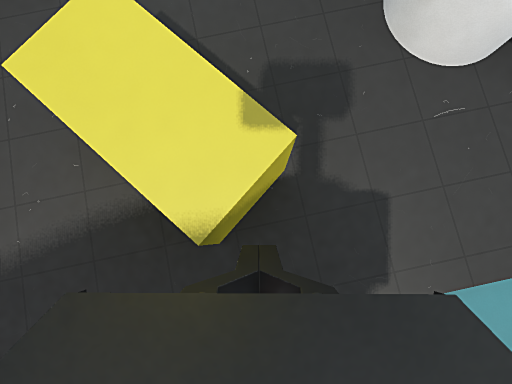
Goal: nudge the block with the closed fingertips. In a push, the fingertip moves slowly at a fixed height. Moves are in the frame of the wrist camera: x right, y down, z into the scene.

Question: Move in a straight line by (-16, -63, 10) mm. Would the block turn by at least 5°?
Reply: Yes.

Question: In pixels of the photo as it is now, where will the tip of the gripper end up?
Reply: (229, 132)

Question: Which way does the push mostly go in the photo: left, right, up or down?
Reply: up

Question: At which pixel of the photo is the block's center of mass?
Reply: (168, 126)

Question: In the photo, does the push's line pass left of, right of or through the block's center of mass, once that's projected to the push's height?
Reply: Right of it
